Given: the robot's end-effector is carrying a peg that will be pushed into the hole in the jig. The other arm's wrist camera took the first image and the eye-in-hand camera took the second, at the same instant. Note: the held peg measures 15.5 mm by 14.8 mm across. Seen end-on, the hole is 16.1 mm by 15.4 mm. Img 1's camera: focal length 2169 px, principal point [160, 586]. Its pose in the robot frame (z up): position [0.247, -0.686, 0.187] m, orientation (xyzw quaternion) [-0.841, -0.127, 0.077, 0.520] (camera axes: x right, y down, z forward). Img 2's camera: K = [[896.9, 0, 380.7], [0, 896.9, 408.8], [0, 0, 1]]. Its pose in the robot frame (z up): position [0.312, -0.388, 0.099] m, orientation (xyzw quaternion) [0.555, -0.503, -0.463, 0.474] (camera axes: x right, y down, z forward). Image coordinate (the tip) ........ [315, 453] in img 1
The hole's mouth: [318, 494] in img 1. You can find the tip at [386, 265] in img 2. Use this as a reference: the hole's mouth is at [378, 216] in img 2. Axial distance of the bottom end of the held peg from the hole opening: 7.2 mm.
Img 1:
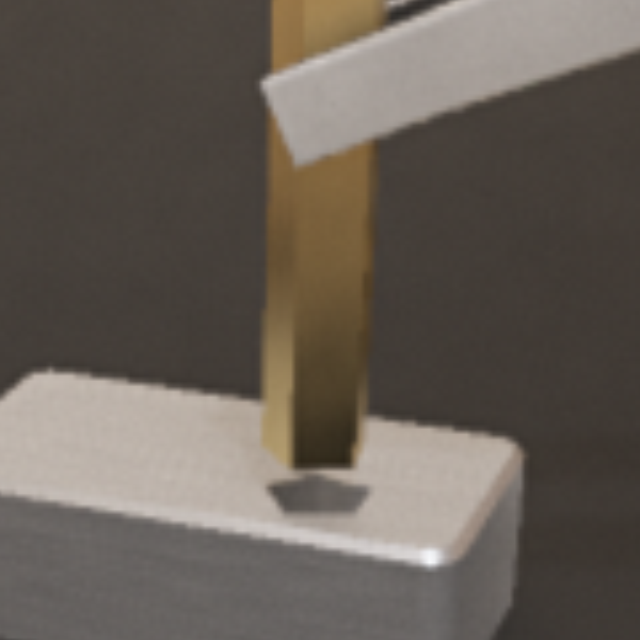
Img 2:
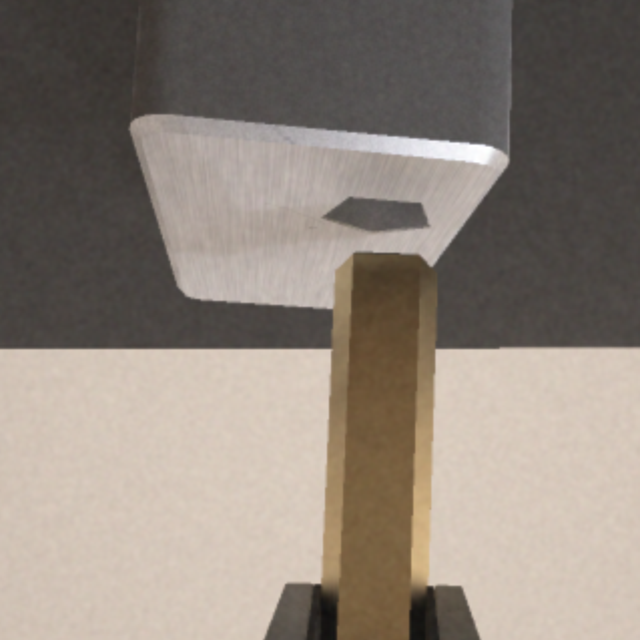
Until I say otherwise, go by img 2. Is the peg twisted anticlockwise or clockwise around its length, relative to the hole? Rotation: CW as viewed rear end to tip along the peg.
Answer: anticlockwise
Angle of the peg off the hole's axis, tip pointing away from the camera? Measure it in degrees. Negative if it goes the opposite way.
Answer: 0
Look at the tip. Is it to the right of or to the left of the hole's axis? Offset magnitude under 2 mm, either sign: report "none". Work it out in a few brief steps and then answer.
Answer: Tip at [386, 265], hole at [378, 216]
Gap along the axis ≈ 7.2 mm
Pushed straight in, it lands at [388, 218]
Its miss has a component of 9.8 px to the right
Scale that way ≈ 6.71 px/mm
Offset = 9.8 / 6.71 = 1.5 mm
Answer: none
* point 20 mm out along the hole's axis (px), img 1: [323, 369]
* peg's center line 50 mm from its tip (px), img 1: [328, 119]
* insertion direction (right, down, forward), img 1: [0.00, 0.89, 0.45]
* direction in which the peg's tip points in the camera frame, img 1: [0.00, 0.89, 0.45]
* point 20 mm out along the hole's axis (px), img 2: [373, 348]
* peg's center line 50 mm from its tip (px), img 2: [374, 608]
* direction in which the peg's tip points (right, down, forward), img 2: [0.04, -0.99, 0.12]
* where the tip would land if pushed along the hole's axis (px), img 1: [314, 498]
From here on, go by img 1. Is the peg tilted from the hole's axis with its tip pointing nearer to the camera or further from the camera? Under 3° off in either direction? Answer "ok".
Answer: ok
